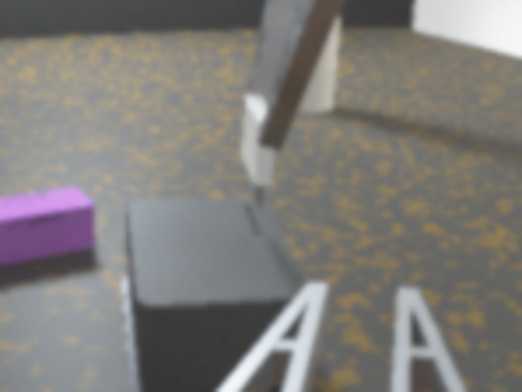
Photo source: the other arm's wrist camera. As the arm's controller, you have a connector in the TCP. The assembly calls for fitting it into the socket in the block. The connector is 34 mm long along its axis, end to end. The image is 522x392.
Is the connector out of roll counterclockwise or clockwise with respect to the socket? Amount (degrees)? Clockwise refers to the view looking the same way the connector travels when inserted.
Can't tell exactly from this view: probably between 23° clockwise and 5° counterclockwise. I'd look again from closer, or from another side.
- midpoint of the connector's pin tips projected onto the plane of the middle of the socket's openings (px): (252, 220)
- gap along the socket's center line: 10.3 mm
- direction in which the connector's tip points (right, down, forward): [-0.11, 0.91, 0.41]
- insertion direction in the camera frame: [-0.11, 0.91, 0.41]
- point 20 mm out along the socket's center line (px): (255, 171)
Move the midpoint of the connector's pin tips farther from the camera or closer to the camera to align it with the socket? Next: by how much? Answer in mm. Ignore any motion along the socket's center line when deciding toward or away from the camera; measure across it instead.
Hard to tell from this view: somewhere between 9.0 mm closer and 4.0 mm farther. I'd look again from closer, or from another side.
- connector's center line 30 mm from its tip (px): (259, 119)
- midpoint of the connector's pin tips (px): (254, 195)
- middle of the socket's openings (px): (252, 220)
